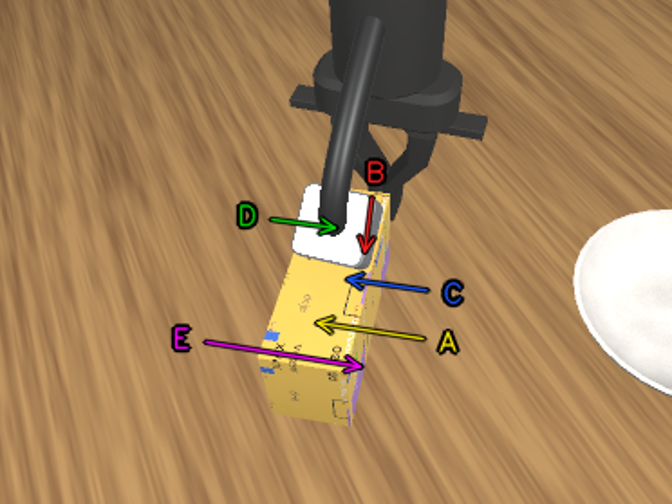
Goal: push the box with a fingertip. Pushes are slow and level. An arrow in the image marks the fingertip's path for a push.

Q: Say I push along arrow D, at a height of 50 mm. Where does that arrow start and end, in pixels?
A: From (271, 219) to (335, 227)

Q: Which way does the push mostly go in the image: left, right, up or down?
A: right

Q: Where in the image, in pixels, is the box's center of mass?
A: (333, 300)

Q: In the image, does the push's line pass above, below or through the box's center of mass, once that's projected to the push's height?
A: Above it

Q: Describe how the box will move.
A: It slides, and turns clockwise by about 20° (seen from above).
